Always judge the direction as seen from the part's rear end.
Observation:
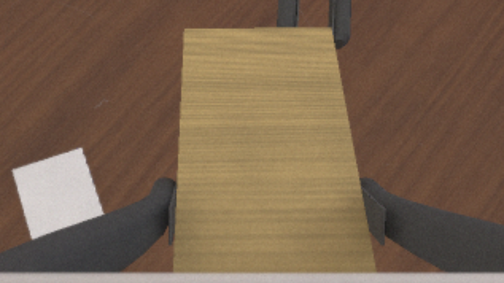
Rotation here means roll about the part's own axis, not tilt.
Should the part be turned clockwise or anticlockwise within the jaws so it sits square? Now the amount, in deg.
Clockwise, 0.7°
